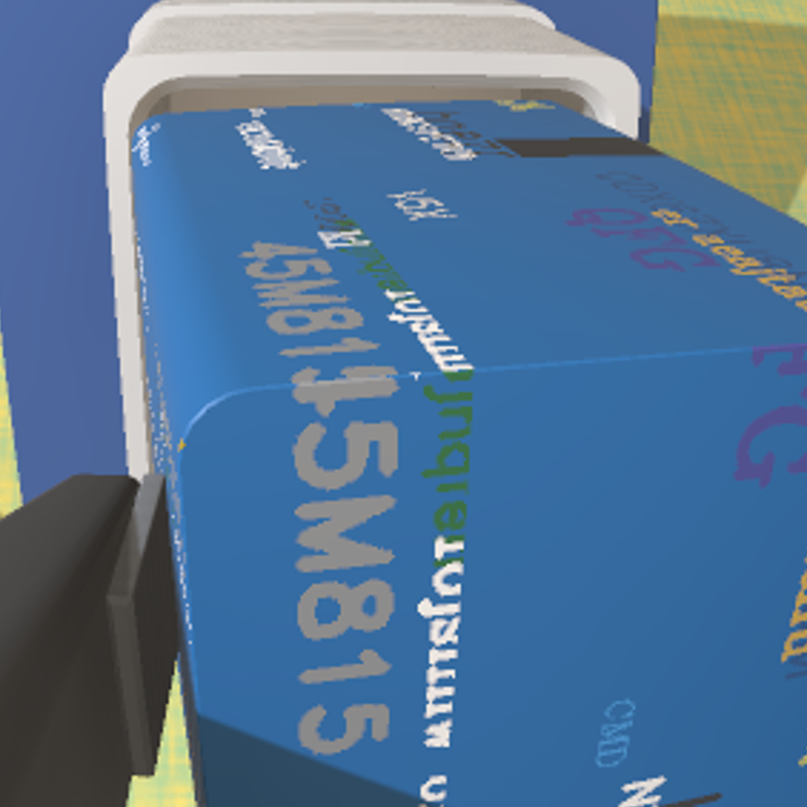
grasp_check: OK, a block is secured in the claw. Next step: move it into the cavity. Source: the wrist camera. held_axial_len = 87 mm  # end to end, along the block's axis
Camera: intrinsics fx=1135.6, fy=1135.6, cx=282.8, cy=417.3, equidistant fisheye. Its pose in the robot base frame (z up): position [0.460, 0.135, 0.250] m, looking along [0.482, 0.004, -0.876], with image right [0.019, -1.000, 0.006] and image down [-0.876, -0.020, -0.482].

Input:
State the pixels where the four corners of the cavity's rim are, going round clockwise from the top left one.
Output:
(140, 92), (605, 93), (568, 495), (164, 506)

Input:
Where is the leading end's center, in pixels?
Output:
(360, 317)

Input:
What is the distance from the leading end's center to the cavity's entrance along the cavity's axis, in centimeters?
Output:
0.42 cm

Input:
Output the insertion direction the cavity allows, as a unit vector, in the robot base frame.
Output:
[0.82, 0.04, -0.58]

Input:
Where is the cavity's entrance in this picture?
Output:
(374, 308)

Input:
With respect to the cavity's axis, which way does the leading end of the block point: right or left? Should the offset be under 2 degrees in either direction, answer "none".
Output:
left

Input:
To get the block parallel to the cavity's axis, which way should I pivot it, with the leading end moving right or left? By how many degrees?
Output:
right, 7.3 degrees

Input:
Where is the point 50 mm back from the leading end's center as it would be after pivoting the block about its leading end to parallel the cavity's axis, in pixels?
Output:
(405, 501)

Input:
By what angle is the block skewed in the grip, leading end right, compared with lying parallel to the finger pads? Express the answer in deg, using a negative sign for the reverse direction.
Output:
-11.4

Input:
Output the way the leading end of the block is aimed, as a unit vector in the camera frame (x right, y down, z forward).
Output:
[-0.15, -0.42, 0.89]

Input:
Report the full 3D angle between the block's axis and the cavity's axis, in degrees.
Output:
7.4 degrees
